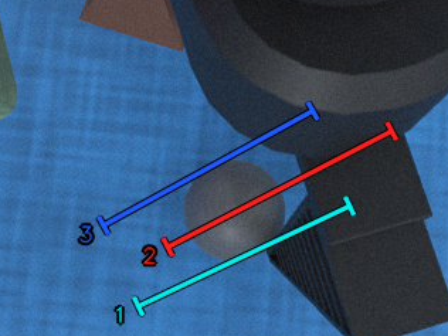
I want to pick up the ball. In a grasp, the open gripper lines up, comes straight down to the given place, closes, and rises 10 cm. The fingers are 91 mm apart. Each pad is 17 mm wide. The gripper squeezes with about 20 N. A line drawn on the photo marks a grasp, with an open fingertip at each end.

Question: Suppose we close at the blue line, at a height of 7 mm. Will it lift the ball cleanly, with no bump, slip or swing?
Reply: No
